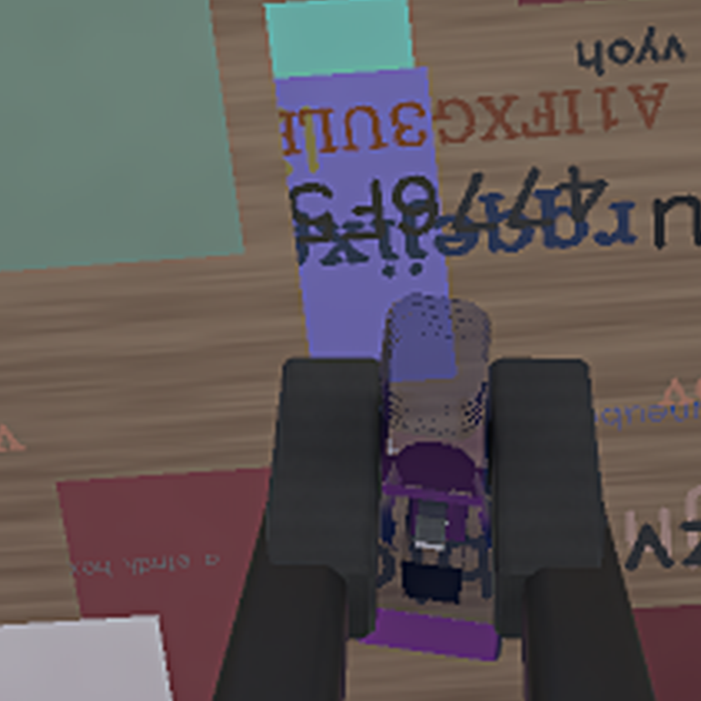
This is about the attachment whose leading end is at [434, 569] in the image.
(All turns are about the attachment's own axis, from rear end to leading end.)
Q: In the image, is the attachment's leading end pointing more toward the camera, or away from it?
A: away
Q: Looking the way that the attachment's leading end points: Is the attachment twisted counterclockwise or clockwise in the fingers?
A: clockwise
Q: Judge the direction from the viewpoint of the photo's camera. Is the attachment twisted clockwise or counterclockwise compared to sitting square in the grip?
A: clockwise
